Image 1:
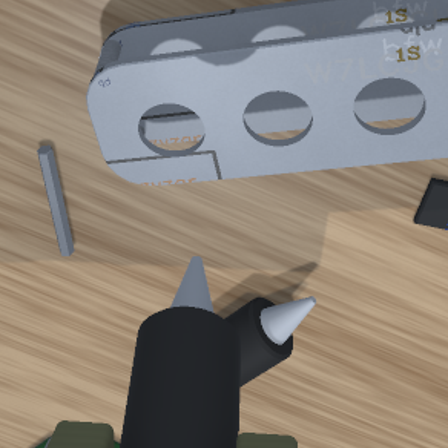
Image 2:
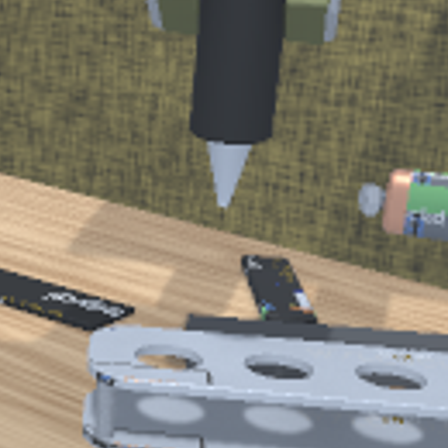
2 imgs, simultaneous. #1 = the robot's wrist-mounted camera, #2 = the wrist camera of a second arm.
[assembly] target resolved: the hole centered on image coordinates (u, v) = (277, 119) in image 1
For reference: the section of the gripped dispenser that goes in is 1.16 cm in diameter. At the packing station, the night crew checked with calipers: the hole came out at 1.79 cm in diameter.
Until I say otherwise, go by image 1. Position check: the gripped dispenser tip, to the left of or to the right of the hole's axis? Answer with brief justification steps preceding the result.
Tip at (196, 259), hole at (277, 119)
Gap along the axis ≈ 41.8 mm
Pushed straight in, it lands at (208, 133)
Its miss has a component of 68.5 px left
Scale that way ≈ 3.85 px/mm
Offset = 68.5 / 3.85 = 17.8 mm
So: Left

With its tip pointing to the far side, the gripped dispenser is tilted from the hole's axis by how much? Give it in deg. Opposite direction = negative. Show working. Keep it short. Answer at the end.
If it were straight, the gripped dispenser would be seen about 48° from end-on
It's seen about 51° from end-on
Its tail end leans 51 - 48 = 3° to the far side, so its tip points to the near side
So: -3

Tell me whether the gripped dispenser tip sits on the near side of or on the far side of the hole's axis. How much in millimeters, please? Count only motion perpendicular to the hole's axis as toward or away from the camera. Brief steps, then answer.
Image 1: tip at (196, 259), hole at (277, 119)
Image 2: tip at (223, 206), hole at (278, 366)
Let g be the gap along the axis, d the offset away from image 1's camera, and s the offset to the right in image 1
s ≈ -17.8 mm
In image 1 it looks 29.4 mm out along the axis: 0.61 g + 0.79 d + 0.06 s = 29.4
In image 2 it looks 37.4 mm out along the axis: 0.94 g - 0.35 d - 0.02 s = 37.4
Solving: g = 41.8 mm, d = 6.3 mm
So: 6.3 mm to the far side
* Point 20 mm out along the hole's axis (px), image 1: (279, 172)
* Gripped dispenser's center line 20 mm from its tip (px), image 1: (188, 345)
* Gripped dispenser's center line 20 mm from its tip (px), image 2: (231, 127)
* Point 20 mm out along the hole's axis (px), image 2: (287, 292)
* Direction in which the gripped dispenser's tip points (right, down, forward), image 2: [-0.03, 0.95, 0.32]
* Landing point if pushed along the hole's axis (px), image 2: (206, 363)

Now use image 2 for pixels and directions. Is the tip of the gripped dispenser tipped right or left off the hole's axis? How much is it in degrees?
0°
